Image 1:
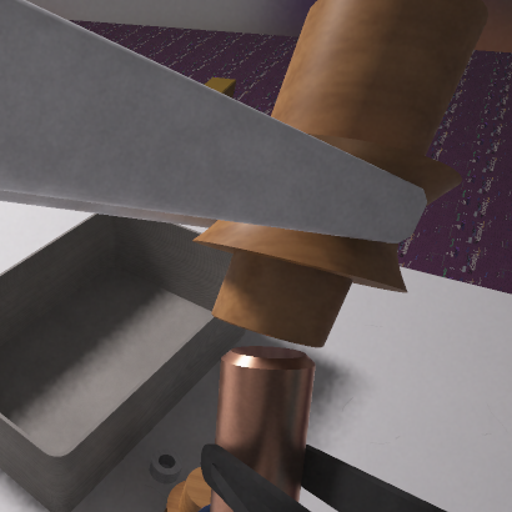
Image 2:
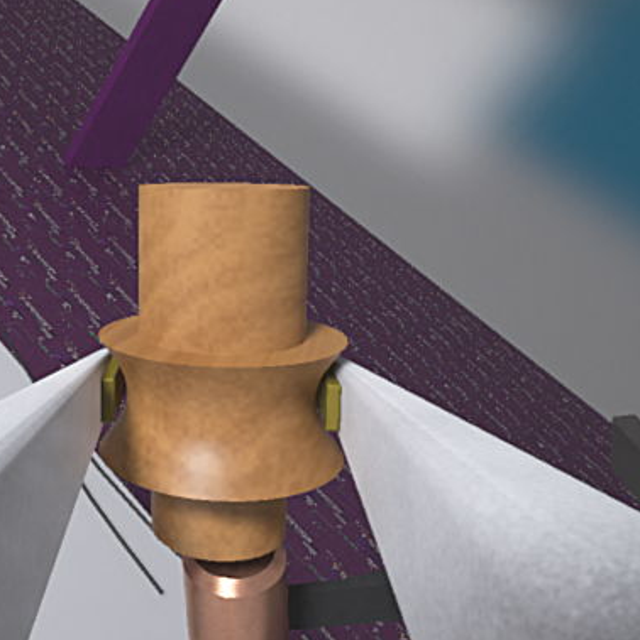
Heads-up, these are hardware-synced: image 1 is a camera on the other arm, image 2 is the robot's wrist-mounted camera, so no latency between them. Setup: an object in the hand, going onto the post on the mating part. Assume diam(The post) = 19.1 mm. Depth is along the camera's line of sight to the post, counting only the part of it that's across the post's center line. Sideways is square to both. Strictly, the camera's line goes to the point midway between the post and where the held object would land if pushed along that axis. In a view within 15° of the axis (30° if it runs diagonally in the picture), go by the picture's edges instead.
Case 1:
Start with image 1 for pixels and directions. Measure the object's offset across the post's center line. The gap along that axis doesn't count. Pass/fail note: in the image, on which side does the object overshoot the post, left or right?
Left
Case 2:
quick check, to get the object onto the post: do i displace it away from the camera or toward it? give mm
toward the camera, 2 mm
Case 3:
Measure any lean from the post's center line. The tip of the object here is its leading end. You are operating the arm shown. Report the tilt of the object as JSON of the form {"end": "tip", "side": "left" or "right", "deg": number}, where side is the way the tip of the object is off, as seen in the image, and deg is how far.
{"end": "tip", "side": "left", "deg": 15.4}
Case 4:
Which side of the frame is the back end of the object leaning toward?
Right
